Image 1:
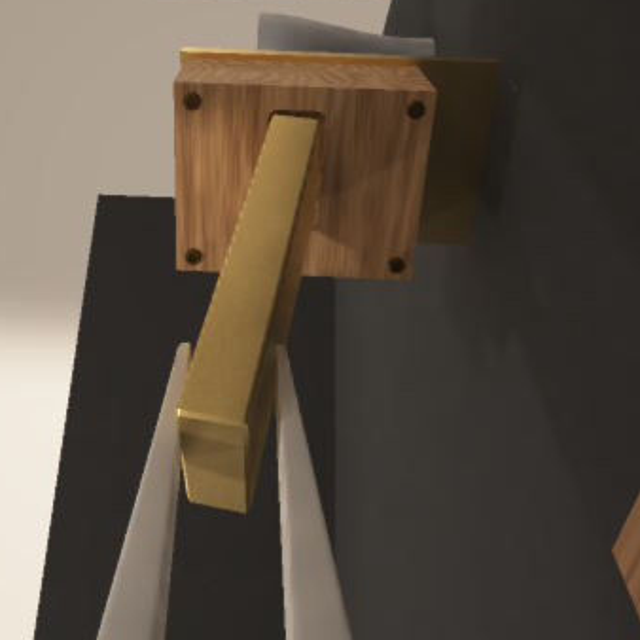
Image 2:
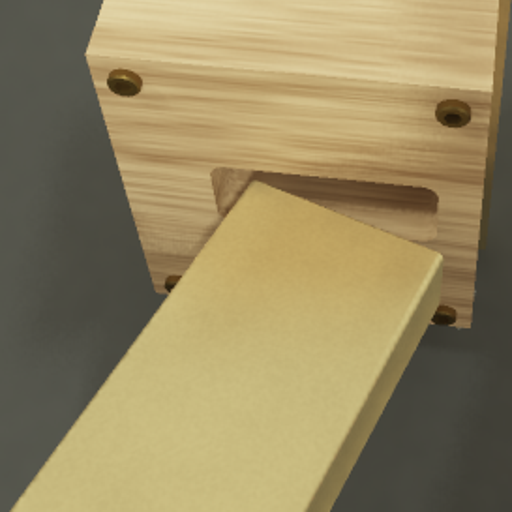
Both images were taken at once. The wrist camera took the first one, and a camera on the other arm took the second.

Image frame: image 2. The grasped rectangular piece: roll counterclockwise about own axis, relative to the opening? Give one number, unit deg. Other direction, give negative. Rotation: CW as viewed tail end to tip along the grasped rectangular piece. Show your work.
Across its tip, its midline runs from (258, 204) to (438, 277)
Matched to the opening, that would run from (258, 204) to (438, 277)
So it's rolled about 0°
Answer: 0

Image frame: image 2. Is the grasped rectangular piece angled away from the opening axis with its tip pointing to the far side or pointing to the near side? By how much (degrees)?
8° to the far side

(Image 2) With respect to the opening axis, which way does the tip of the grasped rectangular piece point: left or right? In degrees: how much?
19° right
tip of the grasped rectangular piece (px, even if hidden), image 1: (294, 165)
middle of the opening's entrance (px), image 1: (294, 172)
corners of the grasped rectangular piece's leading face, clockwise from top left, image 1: (275, 115), (318, 120), (312, 210), (273, 205)
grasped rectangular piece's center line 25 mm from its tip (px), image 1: (279, 222)
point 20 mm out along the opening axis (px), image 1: (295, 197)
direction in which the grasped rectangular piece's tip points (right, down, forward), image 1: [0.21, -0.66, 0.72]
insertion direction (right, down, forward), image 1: [0.04, -0.41, 0.91]
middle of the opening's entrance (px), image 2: (324, 204)
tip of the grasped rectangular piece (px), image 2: (346, 239)
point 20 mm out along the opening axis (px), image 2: (306, 311)
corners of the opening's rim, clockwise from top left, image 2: (208, 165), (438, 188), (436, 242), (219, 219)
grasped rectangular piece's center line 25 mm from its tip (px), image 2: (274, 354)
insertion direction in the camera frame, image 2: [0.14, -0.74, 0.66]
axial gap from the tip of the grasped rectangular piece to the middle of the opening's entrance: 6.4 mm
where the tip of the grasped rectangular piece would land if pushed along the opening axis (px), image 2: (351, 206)
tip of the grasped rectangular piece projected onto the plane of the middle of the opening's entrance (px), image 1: (294, 158)

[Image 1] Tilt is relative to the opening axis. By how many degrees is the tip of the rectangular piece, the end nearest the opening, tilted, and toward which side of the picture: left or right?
11° to the right

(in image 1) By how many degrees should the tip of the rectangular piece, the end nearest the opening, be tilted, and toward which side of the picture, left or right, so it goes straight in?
11° to the left
